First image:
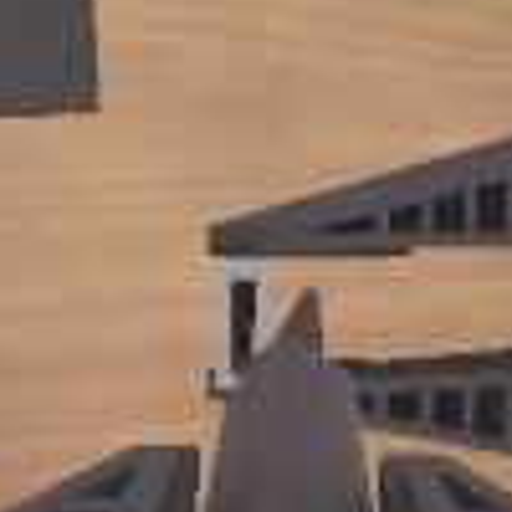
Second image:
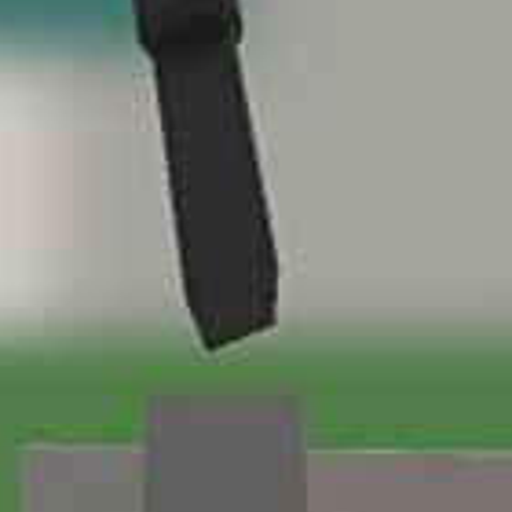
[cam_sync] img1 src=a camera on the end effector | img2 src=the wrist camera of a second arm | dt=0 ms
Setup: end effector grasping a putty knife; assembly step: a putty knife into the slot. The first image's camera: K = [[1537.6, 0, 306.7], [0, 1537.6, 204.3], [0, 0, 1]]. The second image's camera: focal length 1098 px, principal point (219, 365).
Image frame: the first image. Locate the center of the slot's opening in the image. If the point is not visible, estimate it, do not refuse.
(242, 326)
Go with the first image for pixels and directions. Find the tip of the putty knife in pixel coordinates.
(291, 317)
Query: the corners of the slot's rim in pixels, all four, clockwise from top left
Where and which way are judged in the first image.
(231, 277), (255, 278), (254, 375), (230, 375)
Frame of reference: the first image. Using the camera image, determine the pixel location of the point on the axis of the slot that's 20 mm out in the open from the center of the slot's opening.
(239, 337)
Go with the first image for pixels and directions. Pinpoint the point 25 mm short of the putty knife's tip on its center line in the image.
(290, 354)
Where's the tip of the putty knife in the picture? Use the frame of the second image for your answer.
(240, 337)
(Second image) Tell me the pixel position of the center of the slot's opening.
(224, 408)
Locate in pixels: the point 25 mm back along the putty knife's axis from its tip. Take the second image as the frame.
(214, 180)
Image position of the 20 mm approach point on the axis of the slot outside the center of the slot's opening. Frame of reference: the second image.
(224, 276)
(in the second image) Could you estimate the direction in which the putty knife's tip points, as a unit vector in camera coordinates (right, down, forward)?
[0.13, 0.86, -0.49]
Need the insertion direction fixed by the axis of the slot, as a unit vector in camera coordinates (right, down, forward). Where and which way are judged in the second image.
[0.00, 0.88, -0.48]
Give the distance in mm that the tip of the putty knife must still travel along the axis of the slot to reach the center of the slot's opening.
6.2 mm
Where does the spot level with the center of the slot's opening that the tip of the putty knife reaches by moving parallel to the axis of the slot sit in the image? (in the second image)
(240, 381)
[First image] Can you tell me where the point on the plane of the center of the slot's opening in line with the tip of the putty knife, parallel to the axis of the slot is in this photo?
(290, 314)
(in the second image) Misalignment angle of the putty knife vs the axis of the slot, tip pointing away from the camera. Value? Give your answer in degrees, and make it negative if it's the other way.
-1
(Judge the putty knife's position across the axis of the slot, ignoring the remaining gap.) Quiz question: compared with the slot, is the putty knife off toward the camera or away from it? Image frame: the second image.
Toward it
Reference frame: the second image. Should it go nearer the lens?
No
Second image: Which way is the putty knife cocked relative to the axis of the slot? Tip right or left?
right
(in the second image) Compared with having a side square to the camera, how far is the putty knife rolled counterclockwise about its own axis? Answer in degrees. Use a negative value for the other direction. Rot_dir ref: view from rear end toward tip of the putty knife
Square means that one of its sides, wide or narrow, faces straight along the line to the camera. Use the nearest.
-25
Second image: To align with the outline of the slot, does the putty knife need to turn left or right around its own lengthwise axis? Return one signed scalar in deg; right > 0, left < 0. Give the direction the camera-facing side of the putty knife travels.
30
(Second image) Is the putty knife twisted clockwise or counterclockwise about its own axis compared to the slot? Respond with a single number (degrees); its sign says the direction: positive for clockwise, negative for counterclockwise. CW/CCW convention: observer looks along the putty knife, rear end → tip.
30
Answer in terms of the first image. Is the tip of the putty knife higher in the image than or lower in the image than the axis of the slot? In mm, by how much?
1.9 mm higher
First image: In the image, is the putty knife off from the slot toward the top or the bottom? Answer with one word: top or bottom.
top
